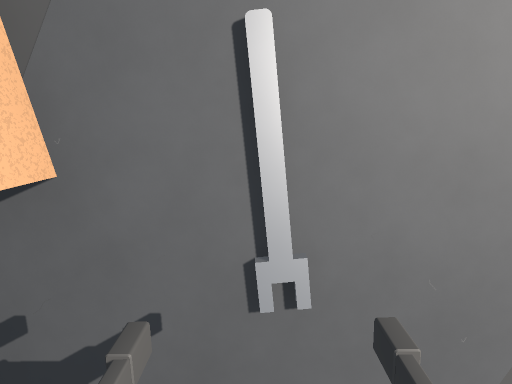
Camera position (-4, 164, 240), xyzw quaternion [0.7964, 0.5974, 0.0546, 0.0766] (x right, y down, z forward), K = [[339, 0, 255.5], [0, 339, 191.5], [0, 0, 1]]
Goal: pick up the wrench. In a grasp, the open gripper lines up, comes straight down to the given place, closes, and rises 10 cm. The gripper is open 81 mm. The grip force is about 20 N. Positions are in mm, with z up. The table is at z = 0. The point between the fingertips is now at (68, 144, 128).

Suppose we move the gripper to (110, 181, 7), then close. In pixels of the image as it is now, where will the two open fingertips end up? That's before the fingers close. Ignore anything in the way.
(268, 273) and (379, 271)

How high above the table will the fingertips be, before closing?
7 mm

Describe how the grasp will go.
A finger hits the wrench on the way in.

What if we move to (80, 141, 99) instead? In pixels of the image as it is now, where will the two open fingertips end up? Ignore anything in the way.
(172, 322) and (350, 319)

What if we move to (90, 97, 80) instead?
(109, 339) and (263, 337)
